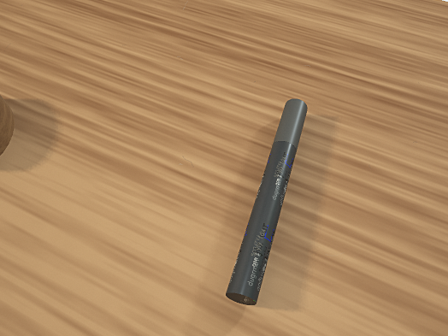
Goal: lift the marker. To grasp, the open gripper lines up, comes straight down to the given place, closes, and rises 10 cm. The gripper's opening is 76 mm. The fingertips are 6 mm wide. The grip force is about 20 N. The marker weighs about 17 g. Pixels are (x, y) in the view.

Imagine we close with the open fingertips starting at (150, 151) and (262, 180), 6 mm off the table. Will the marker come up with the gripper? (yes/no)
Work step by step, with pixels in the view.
Way in: a finger hits the marker at (269, 171).
Answer: no
